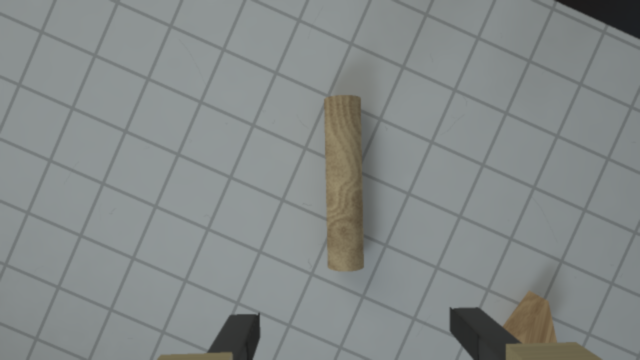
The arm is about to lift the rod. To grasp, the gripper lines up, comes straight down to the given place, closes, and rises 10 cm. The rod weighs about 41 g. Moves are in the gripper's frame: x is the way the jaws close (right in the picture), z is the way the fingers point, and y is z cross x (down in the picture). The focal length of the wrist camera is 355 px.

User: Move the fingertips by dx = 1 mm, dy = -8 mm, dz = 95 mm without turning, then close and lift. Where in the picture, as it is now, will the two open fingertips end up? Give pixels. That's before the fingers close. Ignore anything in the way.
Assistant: [282, 257] and [402, 254]

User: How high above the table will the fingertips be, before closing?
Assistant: 13 mm

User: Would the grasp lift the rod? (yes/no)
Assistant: yes
